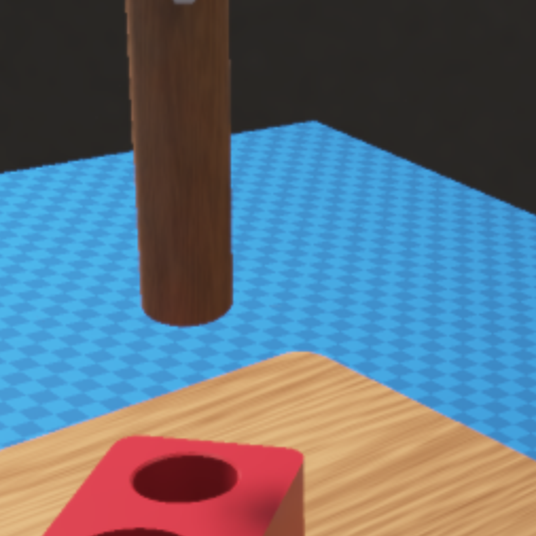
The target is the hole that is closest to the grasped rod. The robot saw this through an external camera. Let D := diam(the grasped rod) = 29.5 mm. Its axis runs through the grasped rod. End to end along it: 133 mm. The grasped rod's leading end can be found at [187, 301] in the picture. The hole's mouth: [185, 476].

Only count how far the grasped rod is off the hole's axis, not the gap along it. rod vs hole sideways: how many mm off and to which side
2 mm, right

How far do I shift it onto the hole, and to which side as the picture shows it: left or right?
2 mm to the left

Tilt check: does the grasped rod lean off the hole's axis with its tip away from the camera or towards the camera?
away

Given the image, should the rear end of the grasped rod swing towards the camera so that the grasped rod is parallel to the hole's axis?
no

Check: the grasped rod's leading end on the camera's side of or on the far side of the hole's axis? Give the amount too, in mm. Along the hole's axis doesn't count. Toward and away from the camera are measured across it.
camera's side, 2 mm

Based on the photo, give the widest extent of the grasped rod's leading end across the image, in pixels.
92 px

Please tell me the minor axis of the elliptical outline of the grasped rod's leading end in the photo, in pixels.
50 px

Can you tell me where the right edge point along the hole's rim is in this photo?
[238, 473]

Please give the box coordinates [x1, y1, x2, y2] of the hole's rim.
[132, 453, 238, 501]

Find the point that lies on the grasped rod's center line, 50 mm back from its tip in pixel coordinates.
[182, 167]

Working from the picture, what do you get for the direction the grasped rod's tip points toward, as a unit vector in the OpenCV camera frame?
[-0.08, 0.86, 0.50]

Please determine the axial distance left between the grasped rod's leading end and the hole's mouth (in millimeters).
65 mm

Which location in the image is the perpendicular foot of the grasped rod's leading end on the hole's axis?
[180, 299]

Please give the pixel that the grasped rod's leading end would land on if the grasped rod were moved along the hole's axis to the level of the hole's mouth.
[192, 478]
